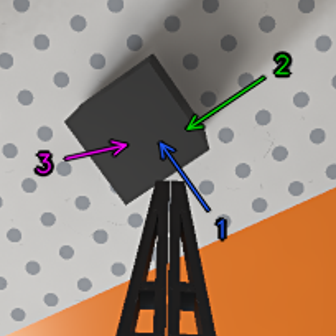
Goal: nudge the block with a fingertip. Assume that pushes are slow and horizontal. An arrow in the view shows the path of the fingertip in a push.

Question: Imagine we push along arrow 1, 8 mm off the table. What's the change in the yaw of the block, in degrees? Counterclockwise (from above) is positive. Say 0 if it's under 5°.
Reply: 0
